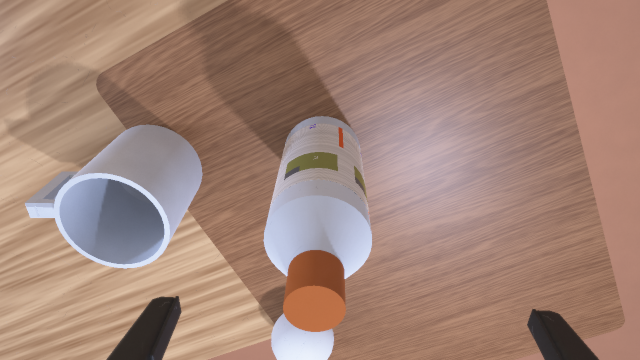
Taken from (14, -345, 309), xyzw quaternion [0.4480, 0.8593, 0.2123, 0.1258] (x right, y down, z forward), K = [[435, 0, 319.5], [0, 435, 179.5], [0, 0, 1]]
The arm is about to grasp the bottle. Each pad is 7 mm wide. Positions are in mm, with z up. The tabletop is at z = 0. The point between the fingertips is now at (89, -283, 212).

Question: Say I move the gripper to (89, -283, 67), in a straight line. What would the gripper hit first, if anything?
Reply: Nothing

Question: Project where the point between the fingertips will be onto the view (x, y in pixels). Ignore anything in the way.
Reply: (343, 129)
